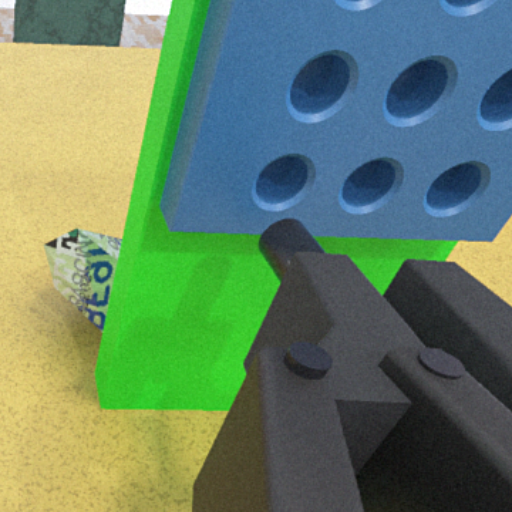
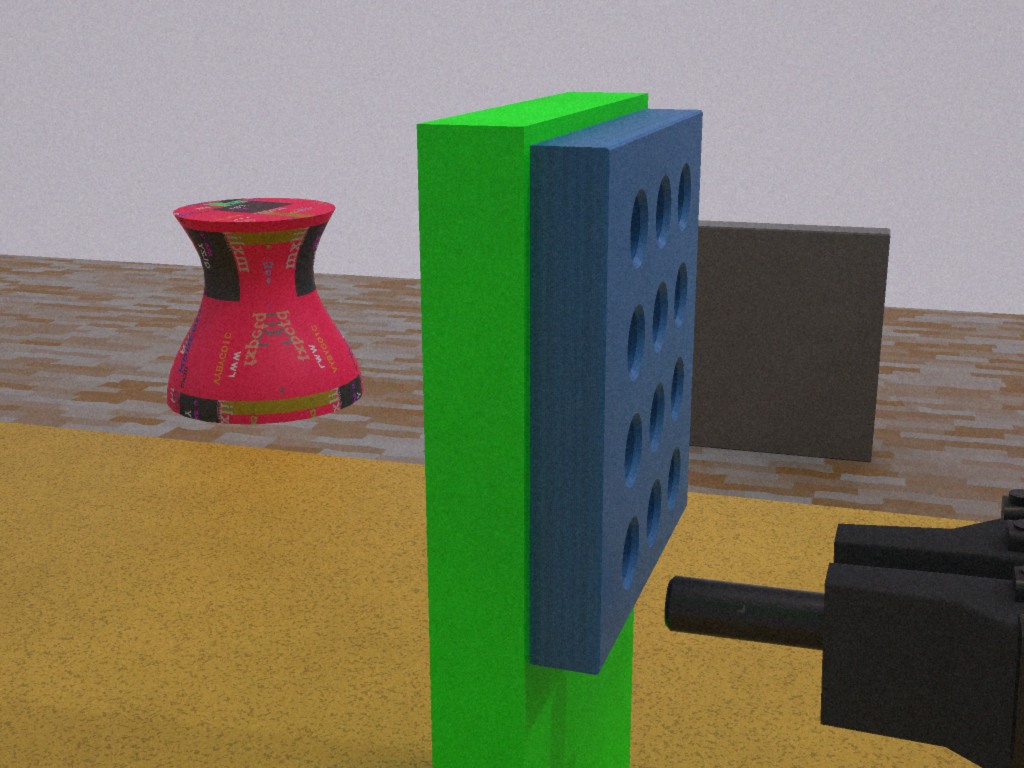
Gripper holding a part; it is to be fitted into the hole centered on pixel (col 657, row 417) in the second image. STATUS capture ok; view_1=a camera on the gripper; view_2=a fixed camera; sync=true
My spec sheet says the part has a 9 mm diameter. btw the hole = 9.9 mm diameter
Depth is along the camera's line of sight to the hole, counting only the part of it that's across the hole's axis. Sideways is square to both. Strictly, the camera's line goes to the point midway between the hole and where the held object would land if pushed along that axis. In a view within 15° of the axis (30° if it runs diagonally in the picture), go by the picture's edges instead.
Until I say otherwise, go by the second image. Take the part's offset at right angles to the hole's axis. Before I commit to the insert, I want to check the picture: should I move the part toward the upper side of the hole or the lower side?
Move it toward the upper side in the picture.
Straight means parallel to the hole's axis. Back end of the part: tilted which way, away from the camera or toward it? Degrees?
Away from the camera, 2.1°
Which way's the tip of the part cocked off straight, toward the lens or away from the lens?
Toward
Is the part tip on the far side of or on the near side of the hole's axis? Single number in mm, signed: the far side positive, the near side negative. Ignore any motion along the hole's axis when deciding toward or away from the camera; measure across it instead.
-6.5
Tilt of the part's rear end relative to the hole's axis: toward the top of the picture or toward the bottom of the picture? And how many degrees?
up, 1.0°
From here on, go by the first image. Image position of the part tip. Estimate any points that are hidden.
[279, 236]
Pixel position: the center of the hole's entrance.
[419, 92]
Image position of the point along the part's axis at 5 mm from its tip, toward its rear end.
[290, 250]
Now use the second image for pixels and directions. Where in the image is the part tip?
[668, 602]
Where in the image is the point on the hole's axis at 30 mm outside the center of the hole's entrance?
[836, 434]
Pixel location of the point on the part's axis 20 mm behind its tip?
[793, 617]
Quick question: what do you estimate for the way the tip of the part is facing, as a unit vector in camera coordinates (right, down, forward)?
[-0.96, -0.07, 0.27]
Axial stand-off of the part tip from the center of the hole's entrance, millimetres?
6.4 mm
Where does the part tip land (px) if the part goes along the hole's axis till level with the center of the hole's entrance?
[629, 596]
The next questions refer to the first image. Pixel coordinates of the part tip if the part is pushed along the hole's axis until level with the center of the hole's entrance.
[268, 219]
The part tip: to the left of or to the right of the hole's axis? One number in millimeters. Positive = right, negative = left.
-31.1
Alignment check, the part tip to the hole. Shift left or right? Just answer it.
right
